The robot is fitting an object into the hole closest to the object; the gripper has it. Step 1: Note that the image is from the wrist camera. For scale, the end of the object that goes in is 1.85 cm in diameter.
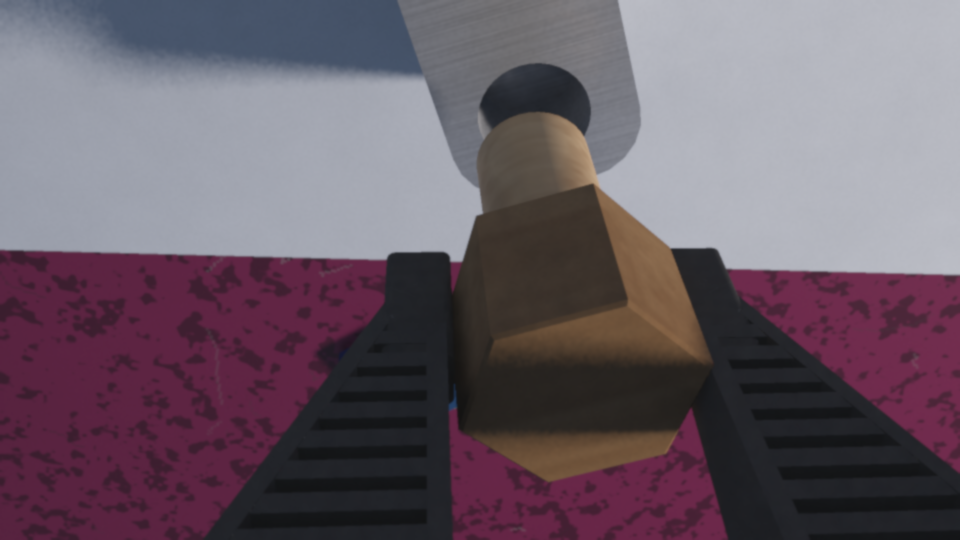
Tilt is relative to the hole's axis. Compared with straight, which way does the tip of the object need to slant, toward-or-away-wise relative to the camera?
Away from the camera
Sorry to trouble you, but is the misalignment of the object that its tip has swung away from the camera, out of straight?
No
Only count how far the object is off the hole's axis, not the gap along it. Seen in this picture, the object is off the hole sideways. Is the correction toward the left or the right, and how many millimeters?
Toward the right, 1.8 mm
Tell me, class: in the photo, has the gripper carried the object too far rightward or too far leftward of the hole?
It has carried it too far leftward.
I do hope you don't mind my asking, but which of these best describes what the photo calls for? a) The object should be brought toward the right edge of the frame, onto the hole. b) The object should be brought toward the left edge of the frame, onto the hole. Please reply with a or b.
a
